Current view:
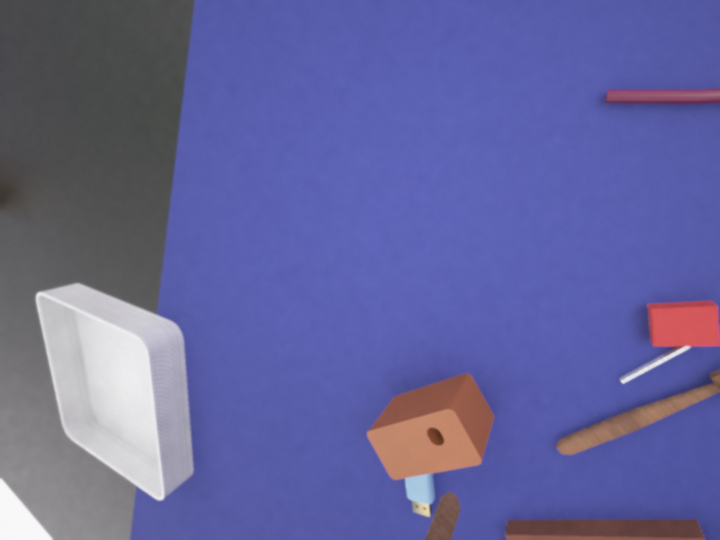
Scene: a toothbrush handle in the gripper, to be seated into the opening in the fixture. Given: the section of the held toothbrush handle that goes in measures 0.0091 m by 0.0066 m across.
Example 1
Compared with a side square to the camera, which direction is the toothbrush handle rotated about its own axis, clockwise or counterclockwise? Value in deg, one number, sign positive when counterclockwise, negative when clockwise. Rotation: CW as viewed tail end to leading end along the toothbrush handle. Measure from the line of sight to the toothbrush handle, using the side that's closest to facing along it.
-30
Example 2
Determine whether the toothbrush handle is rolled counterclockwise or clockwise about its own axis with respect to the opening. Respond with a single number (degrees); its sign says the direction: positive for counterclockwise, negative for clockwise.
+16
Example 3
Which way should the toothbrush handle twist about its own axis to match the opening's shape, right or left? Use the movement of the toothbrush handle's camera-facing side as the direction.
Right
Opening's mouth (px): (435, 436)
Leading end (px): (452, 497)
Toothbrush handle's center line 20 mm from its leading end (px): (439, 536)
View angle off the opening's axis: 41 deg
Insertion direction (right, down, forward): [0.45, -0.25, 0.85]
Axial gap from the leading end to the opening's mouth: 28.7 mm
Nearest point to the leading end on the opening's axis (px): (416, 476)
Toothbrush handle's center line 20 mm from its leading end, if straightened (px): (439, 536)
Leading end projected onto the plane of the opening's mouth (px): (467, 453)
